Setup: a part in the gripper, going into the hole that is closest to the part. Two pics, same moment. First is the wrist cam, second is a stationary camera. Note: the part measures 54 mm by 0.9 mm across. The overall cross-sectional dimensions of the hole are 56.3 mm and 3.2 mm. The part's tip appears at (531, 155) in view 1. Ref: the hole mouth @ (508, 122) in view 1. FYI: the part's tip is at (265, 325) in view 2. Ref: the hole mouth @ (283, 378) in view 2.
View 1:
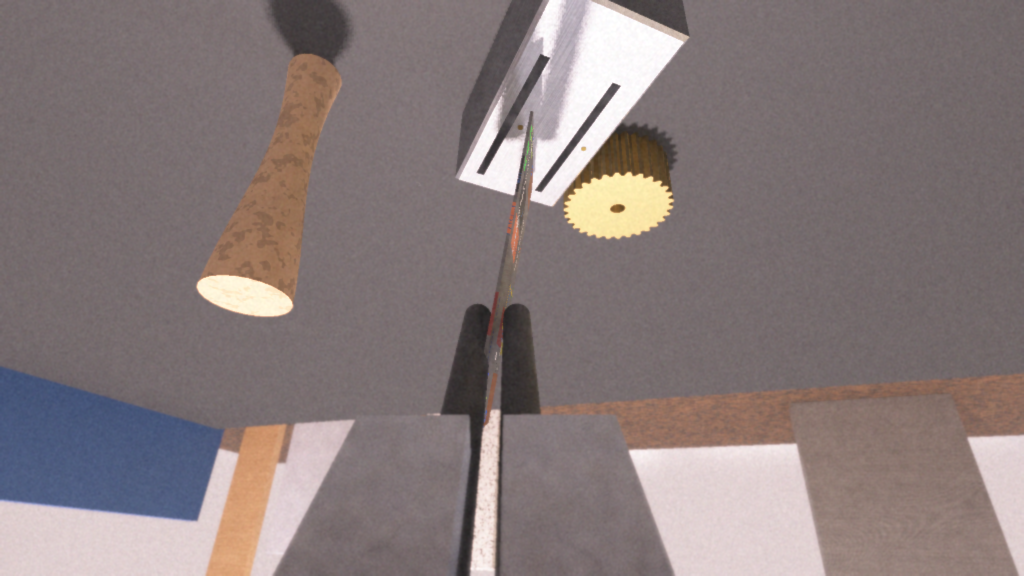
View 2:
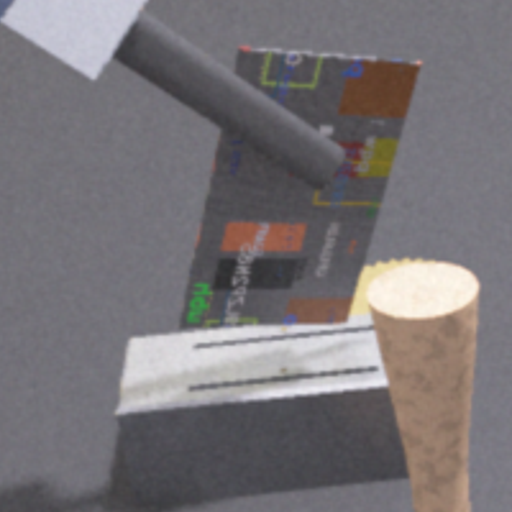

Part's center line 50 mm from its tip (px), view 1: (502, 308)
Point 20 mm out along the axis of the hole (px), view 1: (505, 169)
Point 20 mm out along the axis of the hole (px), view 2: (274, 320)
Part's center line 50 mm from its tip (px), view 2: (303, 175)
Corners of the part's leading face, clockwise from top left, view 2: (182, 327), (341, 323), (342, 324), (183, 329)
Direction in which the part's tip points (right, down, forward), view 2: [-0.28, 0.81, 0.51]
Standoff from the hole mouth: 14.3 mm
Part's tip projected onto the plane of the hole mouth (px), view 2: (271, 367)
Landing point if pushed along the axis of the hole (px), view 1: (532, 122)
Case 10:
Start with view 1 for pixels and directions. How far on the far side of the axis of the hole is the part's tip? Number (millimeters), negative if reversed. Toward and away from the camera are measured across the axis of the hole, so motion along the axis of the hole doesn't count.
-0.7
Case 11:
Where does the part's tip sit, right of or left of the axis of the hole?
Right
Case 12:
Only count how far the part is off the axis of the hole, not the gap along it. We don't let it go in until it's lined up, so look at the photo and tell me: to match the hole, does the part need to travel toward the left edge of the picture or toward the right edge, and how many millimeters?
Toward the left edge, 8.0 mm
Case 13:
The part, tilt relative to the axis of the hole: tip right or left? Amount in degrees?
Right, 8.3°
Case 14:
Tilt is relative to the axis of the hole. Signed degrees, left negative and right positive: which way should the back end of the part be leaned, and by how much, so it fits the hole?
+8.3°
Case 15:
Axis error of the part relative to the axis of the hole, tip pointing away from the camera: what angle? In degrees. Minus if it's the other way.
-18.0
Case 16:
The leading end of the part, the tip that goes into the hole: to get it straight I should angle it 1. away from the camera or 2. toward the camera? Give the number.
1
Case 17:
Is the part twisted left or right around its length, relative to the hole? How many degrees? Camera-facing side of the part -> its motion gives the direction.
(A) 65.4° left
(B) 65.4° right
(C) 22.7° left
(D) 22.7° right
C
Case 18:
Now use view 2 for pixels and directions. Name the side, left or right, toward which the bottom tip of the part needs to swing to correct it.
right
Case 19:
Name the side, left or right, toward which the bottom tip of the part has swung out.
left
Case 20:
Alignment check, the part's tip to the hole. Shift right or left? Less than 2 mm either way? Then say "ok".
Right
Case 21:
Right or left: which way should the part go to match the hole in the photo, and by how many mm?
Right, 3.0 mm
